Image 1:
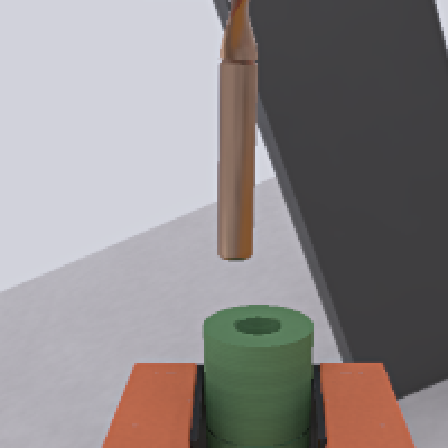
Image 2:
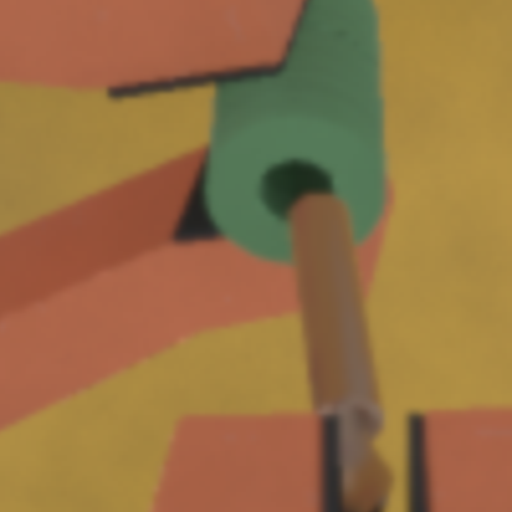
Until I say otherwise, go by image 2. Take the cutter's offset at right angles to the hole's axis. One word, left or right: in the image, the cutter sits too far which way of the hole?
right
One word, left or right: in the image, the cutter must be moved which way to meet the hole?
left
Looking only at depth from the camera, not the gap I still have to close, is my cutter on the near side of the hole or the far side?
It's on the near side.
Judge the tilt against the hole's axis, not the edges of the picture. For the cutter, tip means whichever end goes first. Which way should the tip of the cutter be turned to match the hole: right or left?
Right
